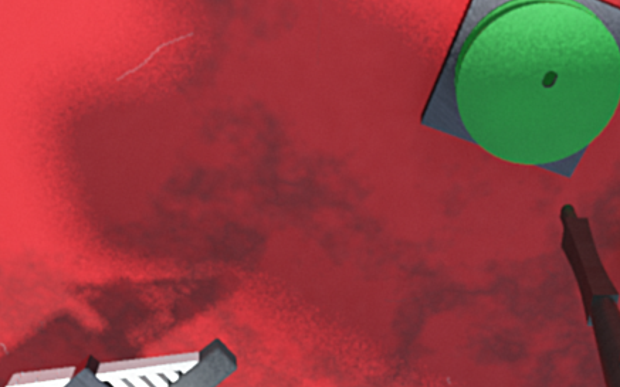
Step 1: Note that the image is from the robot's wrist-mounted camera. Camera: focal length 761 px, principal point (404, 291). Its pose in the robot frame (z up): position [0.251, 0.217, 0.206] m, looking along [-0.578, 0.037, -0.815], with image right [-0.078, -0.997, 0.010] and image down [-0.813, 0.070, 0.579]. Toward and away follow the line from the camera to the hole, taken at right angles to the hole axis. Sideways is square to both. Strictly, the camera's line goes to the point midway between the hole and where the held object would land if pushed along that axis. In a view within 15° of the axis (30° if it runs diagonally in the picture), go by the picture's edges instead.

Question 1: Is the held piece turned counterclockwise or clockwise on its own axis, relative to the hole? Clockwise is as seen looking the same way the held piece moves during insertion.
counterclockwise
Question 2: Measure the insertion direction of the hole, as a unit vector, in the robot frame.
[0.00, 0.00, -1.00]
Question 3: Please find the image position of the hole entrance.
(549, 79)
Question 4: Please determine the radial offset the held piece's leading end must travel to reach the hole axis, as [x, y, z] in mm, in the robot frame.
[3.3, -7.0, 0.0]
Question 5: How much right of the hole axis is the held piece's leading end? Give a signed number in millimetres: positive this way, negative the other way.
-7.8
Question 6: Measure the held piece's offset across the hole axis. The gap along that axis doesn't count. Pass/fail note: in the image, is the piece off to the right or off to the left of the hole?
Off to the left
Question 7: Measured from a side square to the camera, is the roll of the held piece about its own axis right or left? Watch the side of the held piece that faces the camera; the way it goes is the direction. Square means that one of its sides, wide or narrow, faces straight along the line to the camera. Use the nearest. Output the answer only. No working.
right
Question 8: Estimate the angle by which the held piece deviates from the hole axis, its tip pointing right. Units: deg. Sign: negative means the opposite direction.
0
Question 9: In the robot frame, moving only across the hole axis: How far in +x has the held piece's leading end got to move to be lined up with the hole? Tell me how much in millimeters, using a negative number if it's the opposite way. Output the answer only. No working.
3.3
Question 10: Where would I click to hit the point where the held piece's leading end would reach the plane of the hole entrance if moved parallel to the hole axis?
(522, 93)
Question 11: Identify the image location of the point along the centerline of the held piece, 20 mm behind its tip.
(587, 269)
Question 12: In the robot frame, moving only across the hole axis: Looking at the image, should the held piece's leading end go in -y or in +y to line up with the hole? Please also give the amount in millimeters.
7.0 mm -y
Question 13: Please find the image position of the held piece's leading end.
(566, 212)
